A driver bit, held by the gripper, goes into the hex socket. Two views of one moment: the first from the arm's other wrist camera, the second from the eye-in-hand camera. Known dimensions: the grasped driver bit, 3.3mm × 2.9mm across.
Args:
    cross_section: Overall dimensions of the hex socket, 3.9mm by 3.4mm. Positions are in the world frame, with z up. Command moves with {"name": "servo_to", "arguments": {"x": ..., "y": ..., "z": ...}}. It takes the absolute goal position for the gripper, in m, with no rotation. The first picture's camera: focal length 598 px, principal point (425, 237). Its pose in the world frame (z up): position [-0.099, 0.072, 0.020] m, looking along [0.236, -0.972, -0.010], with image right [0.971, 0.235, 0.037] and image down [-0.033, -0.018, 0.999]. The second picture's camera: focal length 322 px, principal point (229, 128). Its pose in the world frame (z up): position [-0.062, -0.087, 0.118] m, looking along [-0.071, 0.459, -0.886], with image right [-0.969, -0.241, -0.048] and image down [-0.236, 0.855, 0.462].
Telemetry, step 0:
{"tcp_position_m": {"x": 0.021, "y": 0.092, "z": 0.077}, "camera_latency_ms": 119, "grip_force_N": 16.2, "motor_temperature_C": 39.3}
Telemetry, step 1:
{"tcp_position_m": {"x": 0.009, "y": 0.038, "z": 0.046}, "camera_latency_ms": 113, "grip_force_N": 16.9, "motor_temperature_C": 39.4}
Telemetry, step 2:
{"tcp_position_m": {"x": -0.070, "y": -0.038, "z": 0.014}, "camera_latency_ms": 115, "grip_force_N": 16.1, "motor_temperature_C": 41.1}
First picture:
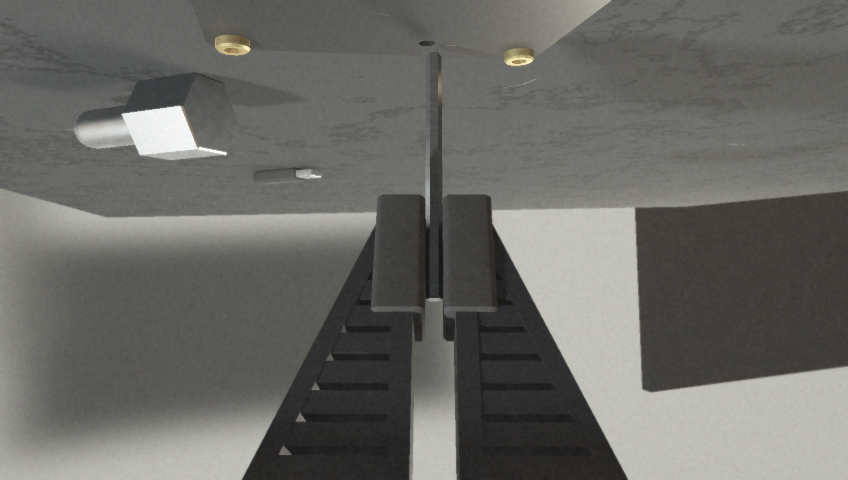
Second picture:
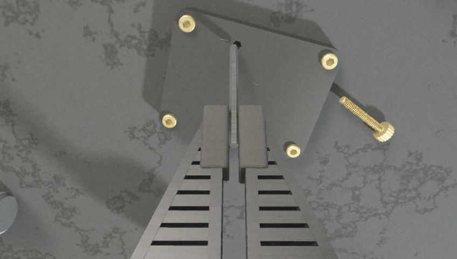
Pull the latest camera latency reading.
115 ms

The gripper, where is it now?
{"x": -0.070, "y": -0.038, "z": 0.014}

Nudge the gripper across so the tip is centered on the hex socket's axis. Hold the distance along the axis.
{"name": "servo_to", "arguments": {"x": -0.071, "y": -0.038, "z": 0.014}}
